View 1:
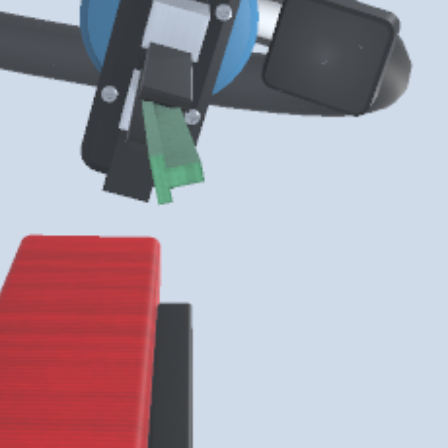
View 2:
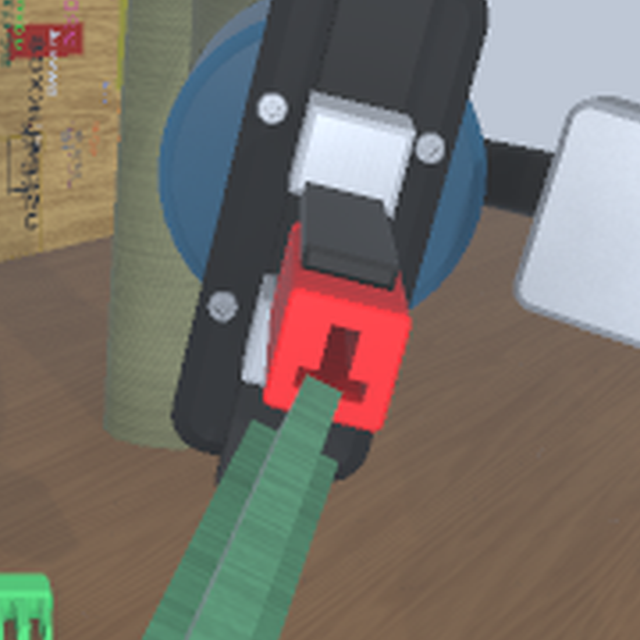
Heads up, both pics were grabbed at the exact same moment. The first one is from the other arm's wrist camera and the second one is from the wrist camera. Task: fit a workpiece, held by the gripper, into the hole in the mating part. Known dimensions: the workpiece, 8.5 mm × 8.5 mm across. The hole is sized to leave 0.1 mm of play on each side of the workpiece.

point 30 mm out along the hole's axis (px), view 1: (112, 200)
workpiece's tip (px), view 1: (178, 177)
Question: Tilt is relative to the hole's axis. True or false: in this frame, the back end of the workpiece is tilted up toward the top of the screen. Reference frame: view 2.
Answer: False
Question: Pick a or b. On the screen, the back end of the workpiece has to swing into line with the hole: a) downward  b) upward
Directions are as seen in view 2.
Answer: b
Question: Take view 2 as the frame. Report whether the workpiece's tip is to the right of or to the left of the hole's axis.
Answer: left
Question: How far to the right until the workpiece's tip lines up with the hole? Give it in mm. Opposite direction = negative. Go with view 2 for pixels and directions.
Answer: 4
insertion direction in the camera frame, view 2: [0.02, -0.30, 0.95]
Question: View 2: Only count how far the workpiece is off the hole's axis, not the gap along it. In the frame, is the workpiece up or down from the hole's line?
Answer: It's up from the line in the frame.
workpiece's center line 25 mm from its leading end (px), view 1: (171, 149)
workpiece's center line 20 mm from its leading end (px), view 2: (269, 506)
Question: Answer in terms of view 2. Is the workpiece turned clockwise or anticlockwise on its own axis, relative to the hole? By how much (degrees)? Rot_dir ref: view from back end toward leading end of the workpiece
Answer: 11° clockwise
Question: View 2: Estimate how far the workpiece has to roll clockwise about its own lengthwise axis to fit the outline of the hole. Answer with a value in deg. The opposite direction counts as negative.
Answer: -11
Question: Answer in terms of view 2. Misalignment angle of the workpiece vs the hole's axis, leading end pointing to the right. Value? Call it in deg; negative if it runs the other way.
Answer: 8
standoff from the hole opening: 58 mm
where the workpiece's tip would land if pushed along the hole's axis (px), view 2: (304, 278)
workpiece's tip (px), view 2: (304, 422)
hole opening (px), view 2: (336, 362)
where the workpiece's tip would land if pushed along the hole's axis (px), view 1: (173, 350)
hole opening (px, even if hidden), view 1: (91, 297)
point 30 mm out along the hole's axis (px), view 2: (341, 437)
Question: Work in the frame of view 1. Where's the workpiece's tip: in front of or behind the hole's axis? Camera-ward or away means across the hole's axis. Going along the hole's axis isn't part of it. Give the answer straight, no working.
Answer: behind
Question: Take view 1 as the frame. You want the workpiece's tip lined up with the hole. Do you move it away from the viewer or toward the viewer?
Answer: toward
